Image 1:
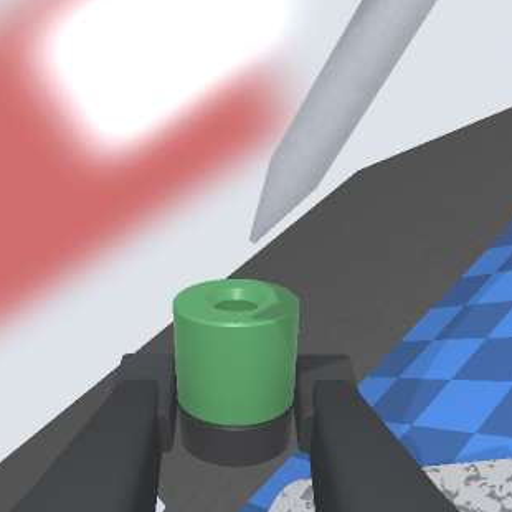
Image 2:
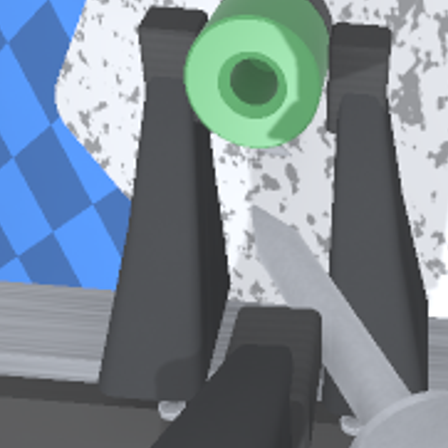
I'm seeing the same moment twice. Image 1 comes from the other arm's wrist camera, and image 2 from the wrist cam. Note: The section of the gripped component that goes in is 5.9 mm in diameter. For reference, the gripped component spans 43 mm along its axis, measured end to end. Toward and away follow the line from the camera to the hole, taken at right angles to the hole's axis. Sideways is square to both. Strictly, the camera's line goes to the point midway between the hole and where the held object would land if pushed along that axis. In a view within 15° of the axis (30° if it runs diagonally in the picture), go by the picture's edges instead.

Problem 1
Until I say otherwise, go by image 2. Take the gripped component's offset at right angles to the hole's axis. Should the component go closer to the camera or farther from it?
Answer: Closer

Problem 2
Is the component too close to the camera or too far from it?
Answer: Too far

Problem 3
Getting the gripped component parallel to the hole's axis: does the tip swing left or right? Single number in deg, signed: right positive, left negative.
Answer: 30

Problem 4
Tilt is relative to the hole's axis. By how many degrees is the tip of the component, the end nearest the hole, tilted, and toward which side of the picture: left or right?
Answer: 30° to the left

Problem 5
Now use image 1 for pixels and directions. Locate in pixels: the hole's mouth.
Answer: [235, 299]

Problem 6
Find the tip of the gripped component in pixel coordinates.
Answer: [252, 241]

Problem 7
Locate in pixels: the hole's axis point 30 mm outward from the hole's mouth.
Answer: [236, 60]

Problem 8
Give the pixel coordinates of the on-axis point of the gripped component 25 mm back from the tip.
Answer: [387, 19]

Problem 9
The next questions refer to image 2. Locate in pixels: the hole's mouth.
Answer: [252, 85]

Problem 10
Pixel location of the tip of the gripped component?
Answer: [253, 207]

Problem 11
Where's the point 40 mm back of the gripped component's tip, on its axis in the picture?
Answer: [396, 424]

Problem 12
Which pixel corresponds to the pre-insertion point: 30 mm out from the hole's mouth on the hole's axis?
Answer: [207, 189]

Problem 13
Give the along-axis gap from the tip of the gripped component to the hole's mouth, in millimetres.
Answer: 11.7 mm

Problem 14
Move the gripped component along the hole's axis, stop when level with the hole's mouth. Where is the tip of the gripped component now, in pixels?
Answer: [266, 168]

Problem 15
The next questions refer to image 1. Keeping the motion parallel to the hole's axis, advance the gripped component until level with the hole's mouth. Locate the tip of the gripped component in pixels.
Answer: [250, 333]

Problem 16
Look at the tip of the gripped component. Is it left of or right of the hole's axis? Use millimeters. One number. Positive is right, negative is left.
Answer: 2.0
